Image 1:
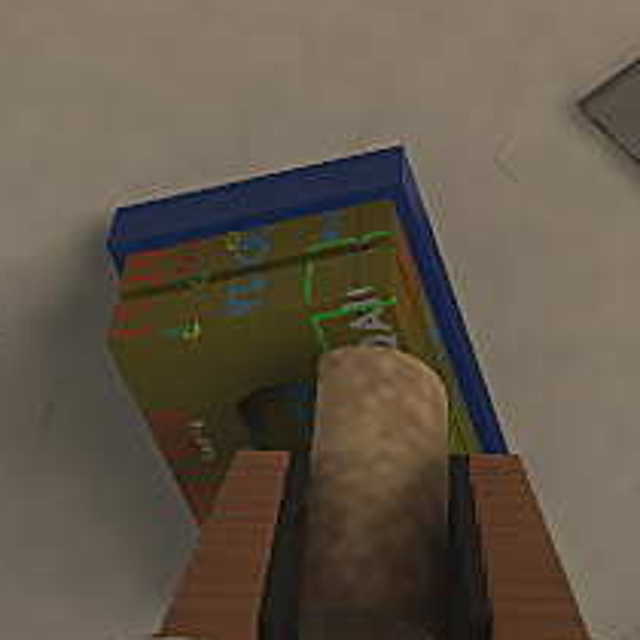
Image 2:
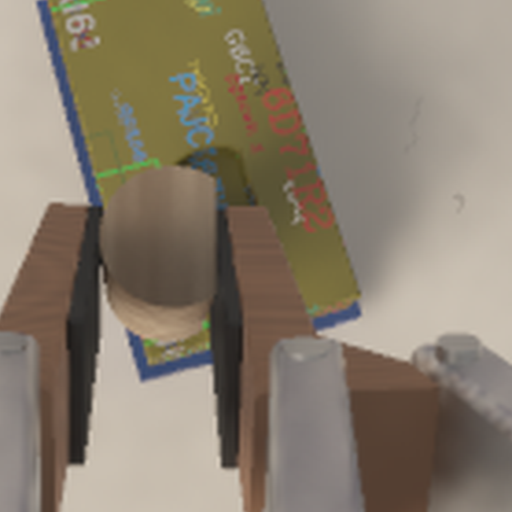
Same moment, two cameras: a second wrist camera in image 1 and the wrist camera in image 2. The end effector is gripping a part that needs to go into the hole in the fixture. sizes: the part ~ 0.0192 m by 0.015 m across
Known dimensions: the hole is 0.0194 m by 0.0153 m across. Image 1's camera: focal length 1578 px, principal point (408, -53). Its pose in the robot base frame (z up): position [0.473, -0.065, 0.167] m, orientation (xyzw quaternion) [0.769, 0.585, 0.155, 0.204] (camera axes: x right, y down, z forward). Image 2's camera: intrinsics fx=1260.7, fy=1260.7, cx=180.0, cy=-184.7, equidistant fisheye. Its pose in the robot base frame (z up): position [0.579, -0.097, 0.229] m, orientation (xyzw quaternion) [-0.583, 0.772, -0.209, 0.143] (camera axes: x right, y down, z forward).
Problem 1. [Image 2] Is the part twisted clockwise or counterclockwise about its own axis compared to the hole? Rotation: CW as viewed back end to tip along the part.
Clockwise
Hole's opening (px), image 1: (298, 440)
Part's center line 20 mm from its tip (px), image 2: (169, 257)
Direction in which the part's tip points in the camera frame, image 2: [-0.04, 0.52, 0.85]
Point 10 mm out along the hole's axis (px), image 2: (222, 189)
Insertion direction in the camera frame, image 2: [-0.02, 0.49, 0.87]
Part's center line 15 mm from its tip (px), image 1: (361, 508)
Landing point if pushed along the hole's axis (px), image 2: (165, 288)
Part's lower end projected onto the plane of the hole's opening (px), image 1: (368, 357)
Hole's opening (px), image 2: (219, 202)
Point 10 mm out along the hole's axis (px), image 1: (293, 504)
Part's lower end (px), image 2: (166, 281)
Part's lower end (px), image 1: (366, 403)

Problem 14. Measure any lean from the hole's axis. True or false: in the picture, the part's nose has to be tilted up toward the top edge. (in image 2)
True

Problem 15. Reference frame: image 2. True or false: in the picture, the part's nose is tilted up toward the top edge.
False

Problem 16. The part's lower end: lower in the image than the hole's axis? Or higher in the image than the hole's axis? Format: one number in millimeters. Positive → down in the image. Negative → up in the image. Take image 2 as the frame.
14.4

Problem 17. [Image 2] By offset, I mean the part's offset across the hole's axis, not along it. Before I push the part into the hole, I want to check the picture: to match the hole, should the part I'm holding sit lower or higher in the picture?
higher

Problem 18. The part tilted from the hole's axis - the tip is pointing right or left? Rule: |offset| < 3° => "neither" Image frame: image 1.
neither

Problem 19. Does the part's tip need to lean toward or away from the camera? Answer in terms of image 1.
It needs to lean away from the camera.

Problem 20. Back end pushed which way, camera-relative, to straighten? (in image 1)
Toward the camera.

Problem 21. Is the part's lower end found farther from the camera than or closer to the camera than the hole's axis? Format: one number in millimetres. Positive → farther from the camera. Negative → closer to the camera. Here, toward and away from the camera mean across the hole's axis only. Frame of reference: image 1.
-14.8
